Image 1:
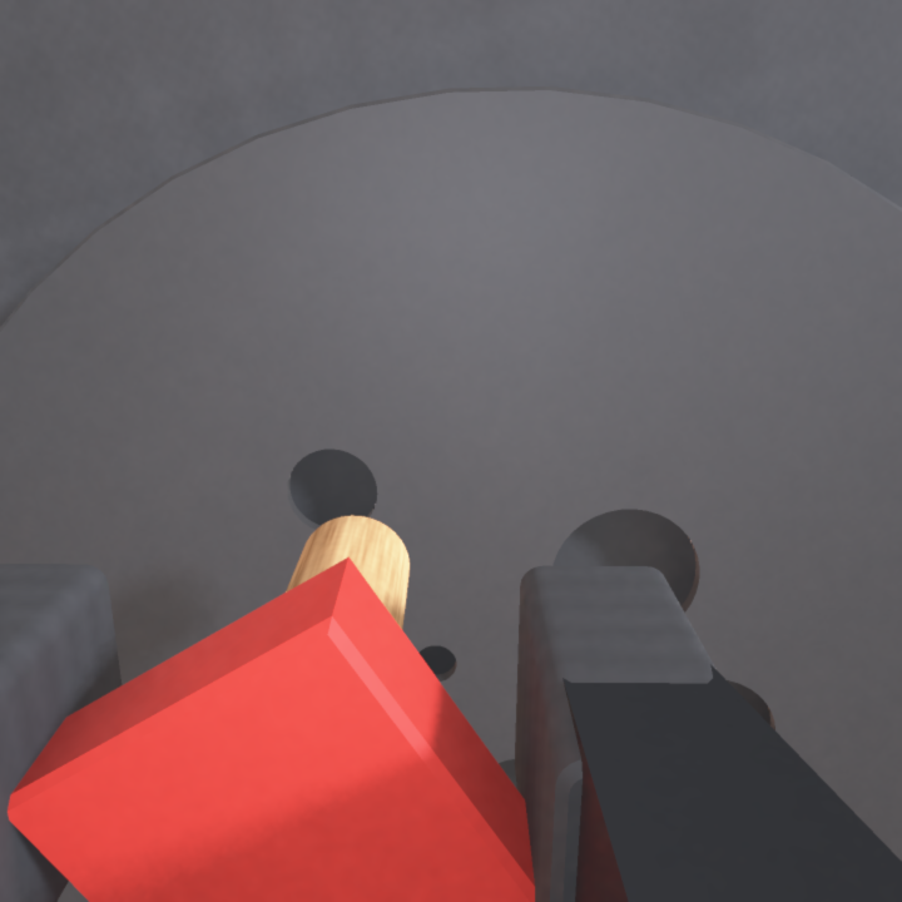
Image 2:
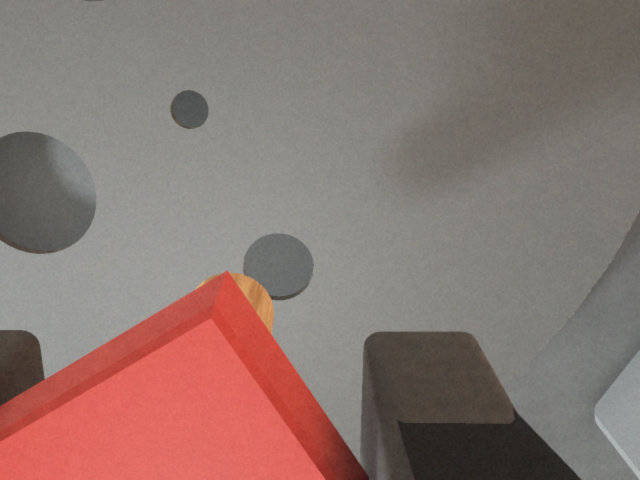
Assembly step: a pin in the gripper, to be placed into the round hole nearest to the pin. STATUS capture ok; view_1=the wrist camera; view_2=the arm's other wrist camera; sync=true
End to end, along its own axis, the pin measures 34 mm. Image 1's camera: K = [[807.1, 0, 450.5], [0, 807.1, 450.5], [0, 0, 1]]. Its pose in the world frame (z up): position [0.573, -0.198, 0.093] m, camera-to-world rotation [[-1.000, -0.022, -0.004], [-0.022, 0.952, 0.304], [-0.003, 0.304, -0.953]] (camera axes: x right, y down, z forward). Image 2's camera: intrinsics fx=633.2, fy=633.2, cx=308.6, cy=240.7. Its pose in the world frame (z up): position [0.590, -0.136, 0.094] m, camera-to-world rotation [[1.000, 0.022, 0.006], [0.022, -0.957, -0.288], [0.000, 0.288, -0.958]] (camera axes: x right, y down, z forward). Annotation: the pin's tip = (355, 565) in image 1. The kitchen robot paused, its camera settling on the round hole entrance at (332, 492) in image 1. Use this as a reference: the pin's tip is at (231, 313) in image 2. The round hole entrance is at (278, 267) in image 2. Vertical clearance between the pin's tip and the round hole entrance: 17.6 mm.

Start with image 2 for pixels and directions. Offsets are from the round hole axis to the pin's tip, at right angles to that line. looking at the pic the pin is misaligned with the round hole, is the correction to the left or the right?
to the right

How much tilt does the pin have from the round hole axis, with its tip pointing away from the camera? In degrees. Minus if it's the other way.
1
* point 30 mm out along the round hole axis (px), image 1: (276, 630)
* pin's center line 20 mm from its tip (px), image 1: (320, 699)
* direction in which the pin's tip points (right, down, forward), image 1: [0.01, -0.32, 0.95]
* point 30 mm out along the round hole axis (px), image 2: (263, 369)
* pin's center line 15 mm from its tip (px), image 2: (212, 375)
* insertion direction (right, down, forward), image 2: [0.00, -0.29, 0.96]
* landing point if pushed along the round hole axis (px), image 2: (245, 263)
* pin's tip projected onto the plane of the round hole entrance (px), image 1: (373, 496)
